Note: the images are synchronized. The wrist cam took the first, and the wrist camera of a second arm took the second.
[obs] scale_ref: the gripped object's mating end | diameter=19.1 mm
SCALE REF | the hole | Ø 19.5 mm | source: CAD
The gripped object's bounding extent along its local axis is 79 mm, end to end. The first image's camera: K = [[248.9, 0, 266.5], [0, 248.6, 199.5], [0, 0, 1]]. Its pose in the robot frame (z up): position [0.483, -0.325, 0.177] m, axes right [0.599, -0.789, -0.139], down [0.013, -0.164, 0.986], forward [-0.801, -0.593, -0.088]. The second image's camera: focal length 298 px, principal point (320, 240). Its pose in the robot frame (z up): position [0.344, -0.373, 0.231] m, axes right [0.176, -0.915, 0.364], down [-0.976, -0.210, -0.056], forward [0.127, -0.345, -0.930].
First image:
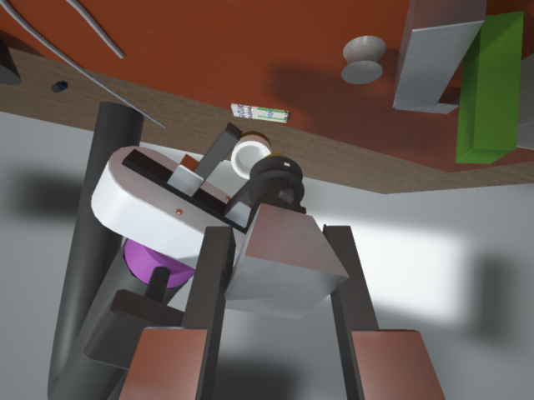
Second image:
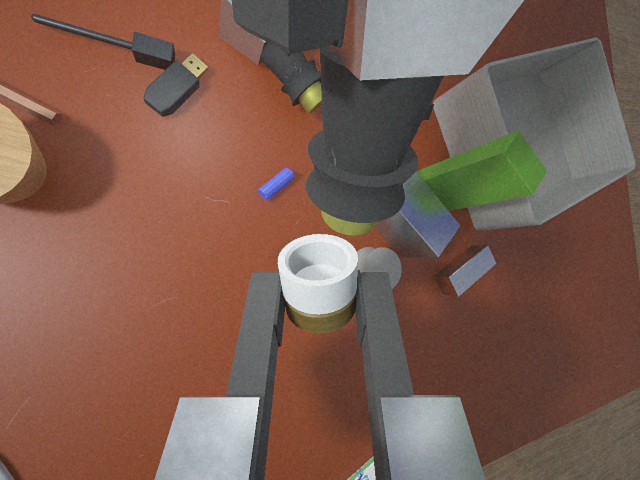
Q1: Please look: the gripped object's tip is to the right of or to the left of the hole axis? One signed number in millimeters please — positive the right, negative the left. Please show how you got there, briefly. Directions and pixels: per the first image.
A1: Tip at (275, 165), hole at (251, 161)
Gap along the axis ≈ 9.4 mm
Pushed straight in, it lands at (275, 159)
Its miss has a component of 23.6 px to the right
Scale that way ≈ 1.58 px/mm
Offset = 23.6 / 1.58 = 14.9 mm
Answer: 14.9
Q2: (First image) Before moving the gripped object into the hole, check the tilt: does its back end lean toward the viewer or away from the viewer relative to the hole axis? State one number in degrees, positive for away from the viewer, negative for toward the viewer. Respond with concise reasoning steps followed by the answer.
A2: If it were straight, the gripped object would be seen about 23° from end-on
It's seen about 37° from end-on
Its back end leans 37 - 23 = 14° away from the viewer, so its tip points toward the viewer
Answer: 14
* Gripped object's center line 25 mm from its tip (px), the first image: (276, 194)
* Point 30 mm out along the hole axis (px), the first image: (249, 182)
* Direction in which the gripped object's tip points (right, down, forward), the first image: [0.02, -0.70, 0.71]
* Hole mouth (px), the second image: (317, 257)
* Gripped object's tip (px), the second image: (349, 215)
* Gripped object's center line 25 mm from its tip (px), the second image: (363, 148)
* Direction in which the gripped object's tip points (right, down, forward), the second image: [-0.08, 0.66, 0.74]
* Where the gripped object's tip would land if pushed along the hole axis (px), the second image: (349, 237)
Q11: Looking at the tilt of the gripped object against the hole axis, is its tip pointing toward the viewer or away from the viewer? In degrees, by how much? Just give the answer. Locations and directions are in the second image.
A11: 12° away
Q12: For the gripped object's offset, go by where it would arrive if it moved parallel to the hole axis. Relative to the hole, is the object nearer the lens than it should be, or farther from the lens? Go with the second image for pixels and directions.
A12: Farther
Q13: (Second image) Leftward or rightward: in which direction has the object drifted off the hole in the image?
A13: Rightward
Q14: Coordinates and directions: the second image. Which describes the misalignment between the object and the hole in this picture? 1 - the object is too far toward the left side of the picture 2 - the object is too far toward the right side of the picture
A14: 2
